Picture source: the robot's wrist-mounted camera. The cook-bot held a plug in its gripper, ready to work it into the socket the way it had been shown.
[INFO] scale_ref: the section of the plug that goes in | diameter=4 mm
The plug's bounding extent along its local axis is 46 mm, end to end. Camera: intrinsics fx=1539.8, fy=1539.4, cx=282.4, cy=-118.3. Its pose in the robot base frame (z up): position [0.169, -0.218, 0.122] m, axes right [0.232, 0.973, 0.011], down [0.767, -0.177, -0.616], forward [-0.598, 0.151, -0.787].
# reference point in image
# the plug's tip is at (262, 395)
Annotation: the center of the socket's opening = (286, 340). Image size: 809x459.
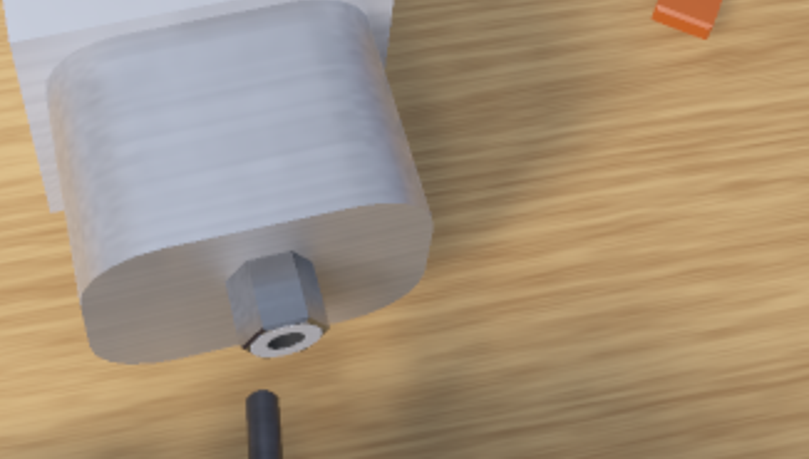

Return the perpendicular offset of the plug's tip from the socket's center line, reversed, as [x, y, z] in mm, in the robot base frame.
[0.0, 4.0, 3.5]
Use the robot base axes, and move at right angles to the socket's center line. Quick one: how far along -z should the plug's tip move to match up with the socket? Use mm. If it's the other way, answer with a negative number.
-3.5
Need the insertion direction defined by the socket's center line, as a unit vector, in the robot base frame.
[-1.00, 0.00, 0.00]
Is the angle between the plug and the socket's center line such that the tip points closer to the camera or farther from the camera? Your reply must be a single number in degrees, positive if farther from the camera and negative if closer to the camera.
11
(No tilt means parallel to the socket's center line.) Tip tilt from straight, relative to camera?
11° away from the camera.
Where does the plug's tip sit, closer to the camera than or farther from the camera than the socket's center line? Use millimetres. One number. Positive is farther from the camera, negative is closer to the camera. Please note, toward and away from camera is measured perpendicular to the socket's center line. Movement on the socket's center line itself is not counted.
3.1
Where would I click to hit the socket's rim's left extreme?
(267, 345)
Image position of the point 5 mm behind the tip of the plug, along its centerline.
(264, 435)
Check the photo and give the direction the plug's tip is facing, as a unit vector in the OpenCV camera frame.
[-0.07, -0.67, 0.74]
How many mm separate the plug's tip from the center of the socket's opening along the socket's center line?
4.5 mm
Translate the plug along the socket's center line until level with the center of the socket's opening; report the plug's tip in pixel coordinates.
(253, 359)
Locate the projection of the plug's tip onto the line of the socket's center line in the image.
(295, 377)
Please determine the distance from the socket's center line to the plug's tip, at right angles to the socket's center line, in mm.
5.3
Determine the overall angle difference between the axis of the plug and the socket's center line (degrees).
14
